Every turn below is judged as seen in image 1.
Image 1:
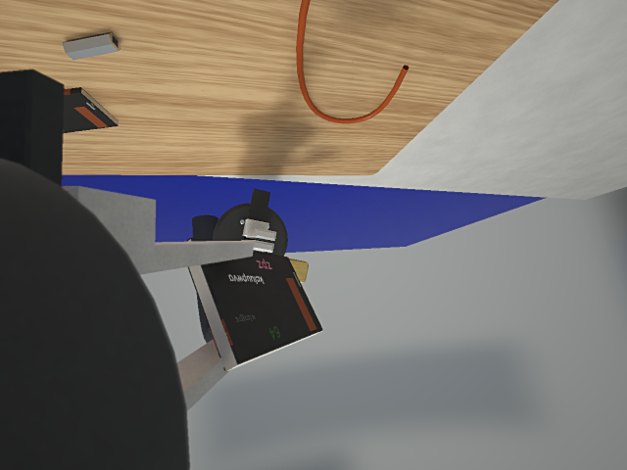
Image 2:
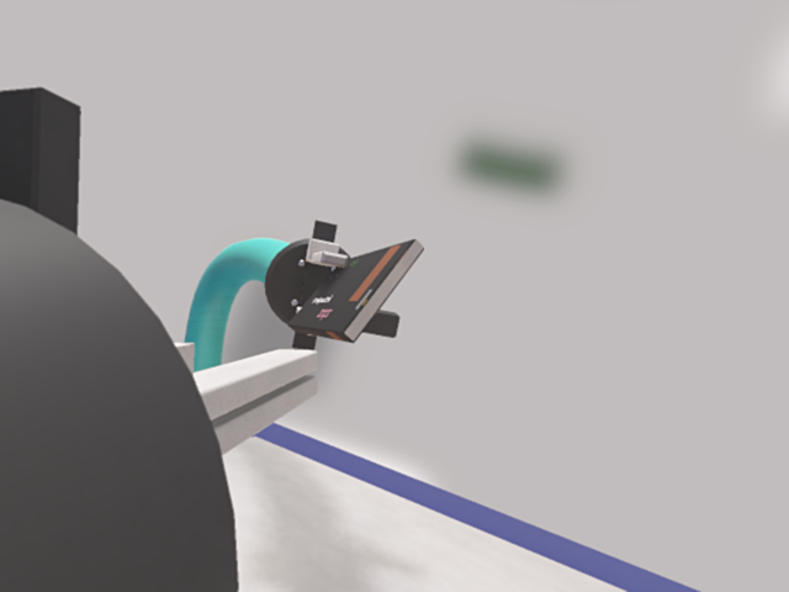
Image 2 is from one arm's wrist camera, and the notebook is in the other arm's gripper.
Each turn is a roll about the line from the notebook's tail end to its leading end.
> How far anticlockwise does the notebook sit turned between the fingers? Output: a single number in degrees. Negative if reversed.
32.3

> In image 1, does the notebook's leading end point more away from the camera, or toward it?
away

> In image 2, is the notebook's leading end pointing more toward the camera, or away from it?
toward

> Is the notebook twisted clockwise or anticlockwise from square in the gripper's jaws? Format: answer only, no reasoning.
anticlockwise
